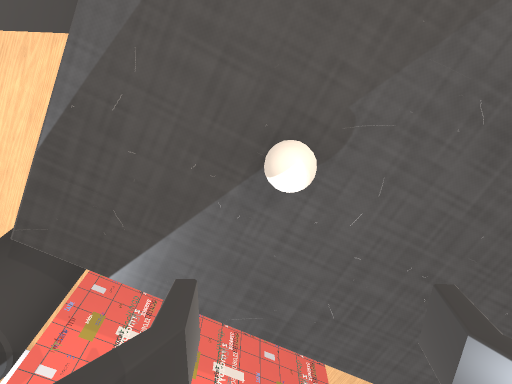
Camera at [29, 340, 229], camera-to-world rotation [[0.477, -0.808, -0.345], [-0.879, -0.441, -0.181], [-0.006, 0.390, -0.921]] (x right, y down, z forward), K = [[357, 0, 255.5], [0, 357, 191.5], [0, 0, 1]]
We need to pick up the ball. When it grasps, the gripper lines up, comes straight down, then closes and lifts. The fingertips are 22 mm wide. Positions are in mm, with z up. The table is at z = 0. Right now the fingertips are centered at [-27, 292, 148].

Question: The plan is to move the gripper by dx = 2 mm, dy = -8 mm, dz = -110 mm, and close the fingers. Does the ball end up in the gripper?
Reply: No.

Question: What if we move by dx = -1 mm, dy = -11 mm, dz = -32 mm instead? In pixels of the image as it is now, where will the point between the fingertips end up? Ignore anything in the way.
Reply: [323, 267]

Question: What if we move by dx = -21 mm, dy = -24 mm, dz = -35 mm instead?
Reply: [322, 311]

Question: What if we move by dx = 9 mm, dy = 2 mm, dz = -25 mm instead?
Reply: [311, 240]
